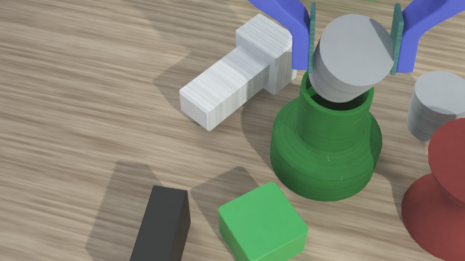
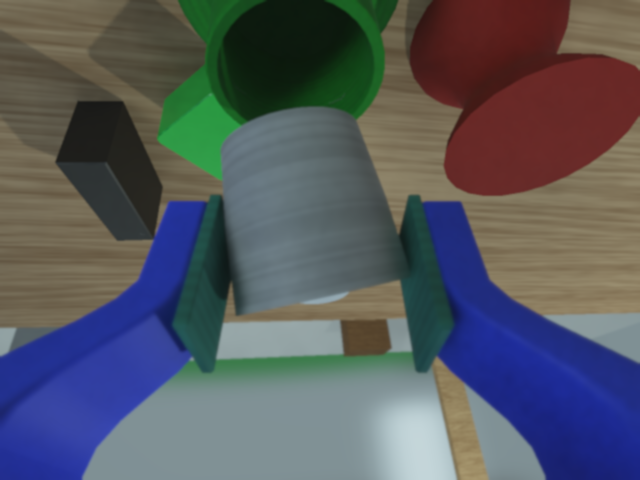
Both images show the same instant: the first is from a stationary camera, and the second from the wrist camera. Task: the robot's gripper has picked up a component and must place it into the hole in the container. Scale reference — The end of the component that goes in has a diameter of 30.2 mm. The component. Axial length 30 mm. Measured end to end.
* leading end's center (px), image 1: (337, 75)
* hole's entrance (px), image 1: (337, 86)
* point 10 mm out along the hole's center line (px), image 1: (340, 72)
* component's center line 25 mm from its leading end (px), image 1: (354, 53)
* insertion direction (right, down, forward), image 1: [-0.01, 0.61, 0.79]
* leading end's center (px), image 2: (290, 144)
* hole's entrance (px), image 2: (297, 78)
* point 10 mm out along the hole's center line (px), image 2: (299, 113)
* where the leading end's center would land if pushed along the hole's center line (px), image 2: (288, 99)
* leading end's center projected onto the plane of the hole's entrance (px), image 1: (333, 93)

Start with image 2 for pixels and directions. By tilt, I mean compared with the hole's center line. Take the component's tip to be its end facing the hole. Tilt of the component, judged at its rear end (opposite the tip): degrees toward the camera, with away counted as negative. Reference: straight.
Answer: -21.3°

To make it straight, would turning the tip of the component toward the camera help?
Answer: No

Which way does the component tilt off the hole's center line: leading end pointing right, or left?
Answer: left

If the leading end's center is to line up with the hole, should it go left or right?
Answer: right

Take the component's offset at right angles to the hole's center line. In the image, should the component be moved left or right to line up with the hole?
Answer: Right

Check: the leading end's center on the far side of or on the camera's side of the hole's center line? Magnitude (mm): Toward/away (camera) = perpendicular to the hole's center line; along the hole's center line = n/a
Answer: far side, 4.9 mm

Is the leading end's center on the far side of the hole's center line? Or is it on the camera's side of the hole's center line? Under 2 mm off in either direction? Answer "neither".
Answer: far side

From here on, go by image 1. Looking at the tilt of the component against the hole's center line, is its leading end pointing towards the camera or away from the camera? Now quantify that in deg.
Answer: away, 19.9 deg

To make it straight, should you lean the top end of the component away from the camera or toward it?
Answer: away
